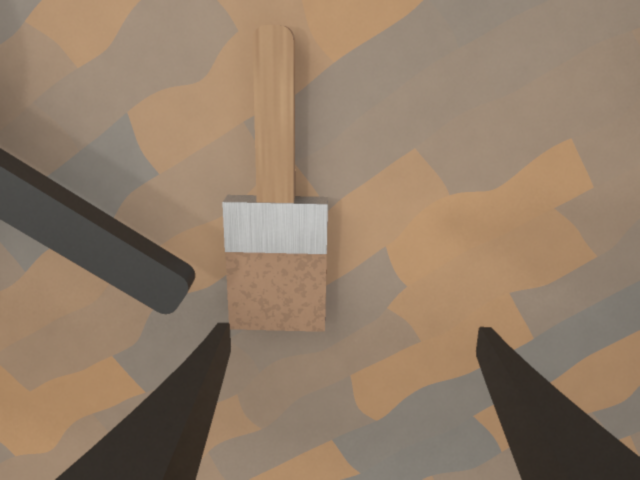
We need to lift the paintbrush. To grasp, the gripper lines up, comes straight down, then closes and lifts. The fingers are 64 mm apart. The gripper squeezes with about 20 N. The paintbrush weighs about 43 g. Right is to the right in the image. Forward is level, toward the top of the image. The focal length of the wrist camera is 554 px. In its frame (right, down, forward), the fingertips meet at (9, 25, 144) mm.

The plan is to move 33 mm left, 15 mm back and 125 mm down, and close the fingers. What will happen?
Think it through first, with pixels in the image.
Open fingertips: (209, 226) and (342, 228)
Their height above the table: 19 mm
Way in: clear.
Between the pads: nothing. They close 6 mm short of it.
Answer: The fingers miss it, and close on air.
